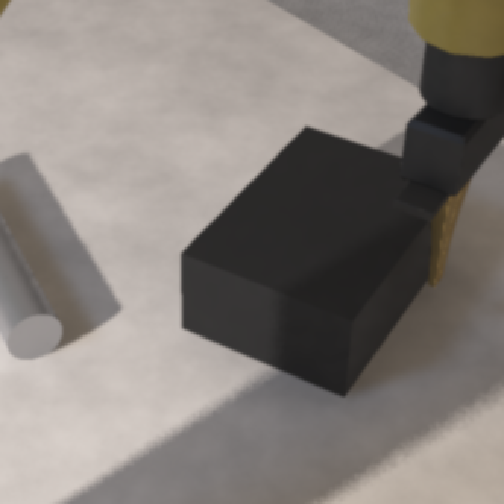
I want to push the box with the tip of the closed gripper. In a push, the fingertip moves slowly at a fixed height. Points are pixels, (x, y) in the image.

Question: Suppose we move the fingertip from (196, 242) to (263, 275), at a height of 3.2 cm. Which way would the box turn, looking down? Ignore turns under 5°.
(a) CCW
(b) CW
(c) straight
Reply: a
